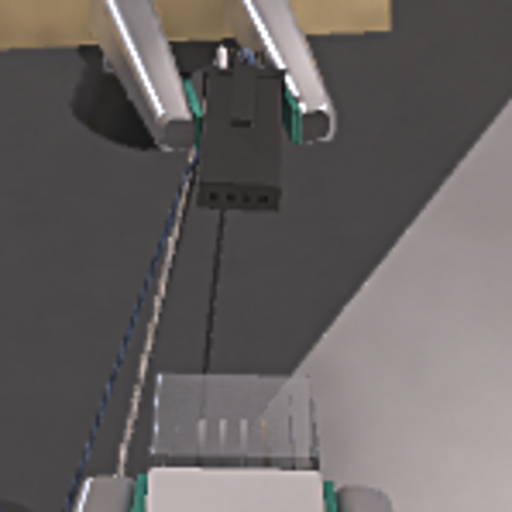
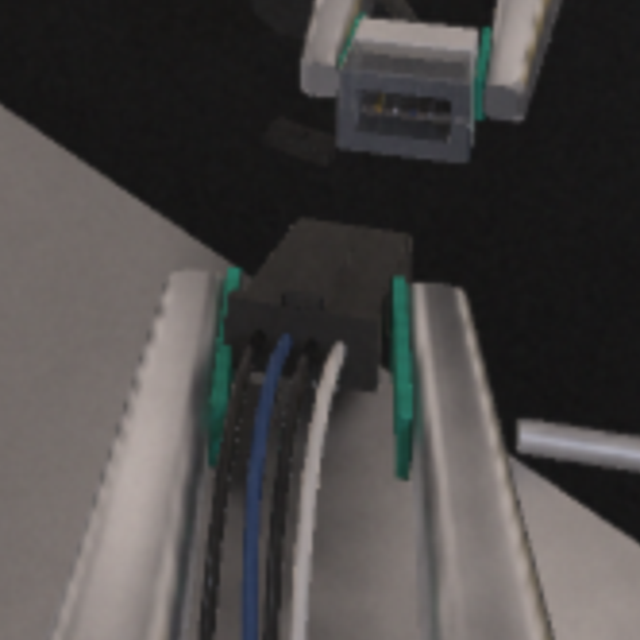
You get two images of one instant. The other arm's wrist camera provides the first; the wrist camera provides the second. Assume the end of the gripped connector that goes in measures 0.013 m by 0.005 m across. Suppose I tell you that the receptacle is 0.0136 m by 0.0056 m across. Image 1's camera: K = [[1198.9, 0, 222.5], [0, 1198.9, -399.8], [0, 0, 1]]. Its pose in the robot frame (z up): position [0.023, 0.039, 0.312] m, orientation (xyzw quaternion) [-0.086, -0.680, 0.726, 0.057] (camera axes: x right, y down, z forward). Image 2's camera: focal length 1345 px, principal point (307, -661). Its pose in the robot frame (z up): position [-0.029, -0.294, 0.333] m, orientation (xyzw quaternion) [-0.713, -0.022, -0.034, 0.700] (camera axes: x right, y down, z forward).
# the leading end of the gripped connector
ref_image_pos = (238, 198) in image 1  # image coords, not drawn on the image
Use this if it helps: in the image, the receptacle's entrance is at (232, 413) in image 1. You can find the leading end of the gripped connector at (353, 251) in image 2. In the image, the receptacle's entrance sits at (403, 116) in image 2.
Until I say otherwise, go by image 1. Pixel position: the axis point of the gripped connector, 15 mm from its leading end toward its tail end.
(242, 131)
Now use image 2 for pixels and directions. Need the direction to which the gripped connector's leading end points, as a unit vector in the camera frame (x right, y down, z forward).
[0.21, 0.32, 0.92]
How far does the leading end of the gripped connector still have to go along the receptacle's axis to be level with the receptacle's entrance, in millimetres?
41.2 mm
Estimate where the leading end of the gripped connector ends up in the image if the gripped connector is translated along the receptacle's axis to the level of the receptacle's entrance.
(394, 108)
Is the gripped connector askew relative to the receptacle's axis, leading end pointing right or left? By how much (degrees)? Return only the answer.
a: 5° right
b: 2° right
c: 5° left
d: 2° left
a
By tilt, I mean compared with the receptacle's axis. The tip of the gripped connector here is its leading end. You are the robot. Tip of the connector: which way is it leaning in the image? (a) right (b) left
a
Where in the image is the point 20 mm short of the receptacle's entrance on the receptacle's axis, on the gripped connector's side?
(386, 178)
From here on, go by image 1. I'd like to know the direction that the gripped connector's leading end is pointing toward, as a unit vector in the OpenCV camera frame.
[-0.05, 0.26, -0.96]
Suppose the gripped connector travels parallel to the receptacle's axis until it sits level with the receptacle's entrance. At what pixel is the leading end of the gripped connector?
(243, 407)
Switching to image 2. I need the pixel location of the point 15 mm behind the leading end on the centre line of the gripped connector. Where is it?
(326, 296)
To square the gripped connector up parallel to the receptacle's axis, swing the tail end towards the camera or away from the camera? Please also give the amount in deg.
8° away
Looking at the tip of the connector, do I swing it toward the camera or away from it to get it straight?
Toward
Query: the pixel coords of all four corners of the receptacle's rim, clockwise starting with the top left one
(356, 89), (452, 99), (451, 143), (354, 131)
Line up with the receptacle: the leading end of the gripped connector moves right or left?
right
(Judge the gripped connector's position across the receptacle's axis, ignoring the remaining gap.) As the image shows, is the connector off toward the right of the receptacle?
No
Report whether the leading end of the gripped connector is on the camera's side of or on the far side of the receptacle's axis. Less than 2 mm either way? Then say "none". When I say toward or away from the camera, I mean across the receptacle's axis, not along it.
none
